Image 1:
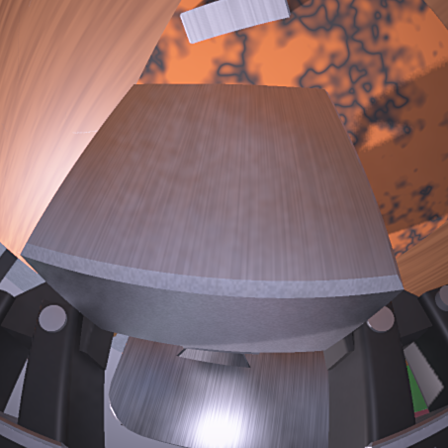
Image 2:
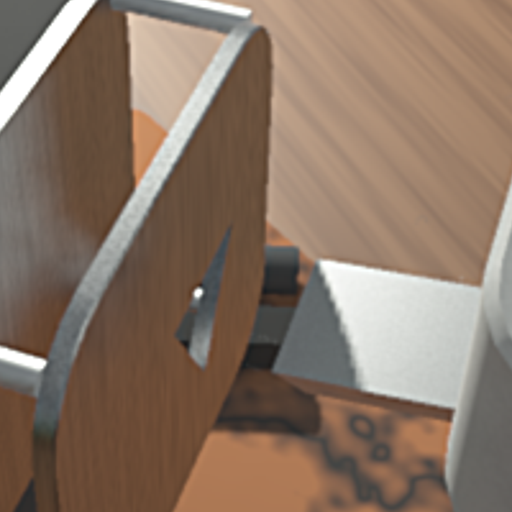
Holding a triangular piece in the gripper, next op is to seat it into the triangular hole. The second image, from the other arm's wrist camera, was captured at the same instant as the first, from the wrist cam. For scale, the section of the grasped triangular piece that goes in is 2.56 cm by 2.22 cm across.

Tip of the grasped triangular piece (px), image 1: (223, 332)
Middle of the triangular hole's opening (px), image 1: (216, 344)
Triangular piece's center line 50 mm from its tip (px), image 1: (221, 272)
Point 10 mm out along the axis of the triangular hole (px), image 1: (216, 336)
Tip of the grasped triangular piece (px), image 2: (298, 341)
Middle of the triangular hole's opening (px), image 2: (204, 308)
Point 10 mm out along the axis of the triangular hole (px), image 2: (257, 323)
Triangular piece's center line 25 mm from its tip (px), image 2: (439, 368)
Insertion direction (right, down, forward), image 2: [-0.94, -0.23, 0.26]
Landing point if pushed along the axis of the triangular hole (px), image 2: (199, 313)
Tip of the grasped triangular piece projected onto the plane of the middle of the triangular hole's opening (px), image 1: (222, 347)
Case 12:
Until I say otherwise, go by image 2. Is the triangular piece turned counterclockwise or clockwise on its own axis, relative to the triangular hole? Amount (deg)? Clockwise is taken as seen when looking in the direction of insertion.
Counterclockwise, 4.2°
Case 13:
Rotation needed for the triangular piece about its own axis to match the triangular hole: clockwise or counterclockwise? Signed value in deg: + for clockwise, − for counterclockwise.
4.2
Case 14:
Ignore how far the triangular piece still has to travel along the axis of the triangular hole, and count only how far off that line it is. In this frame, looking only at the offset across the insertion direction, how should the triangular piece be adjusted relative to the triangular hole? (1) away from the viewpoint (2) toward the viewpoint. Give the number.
1
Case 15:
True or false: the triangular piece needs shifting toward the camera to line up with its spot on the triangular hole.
False
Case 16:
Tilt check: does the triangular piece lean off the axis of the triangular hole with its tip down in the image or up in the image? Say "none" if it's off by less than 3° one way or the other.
Down
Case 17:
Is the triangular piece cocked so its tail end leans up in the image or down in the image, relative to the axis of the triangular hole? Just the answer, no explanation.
Up
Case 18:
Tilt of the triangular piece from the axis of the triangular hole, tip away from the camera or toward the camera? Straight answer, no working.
Away
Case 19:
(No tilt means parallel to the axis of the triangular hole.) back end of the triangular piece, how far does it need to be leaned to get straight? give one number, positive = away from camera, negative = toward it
+5.1°
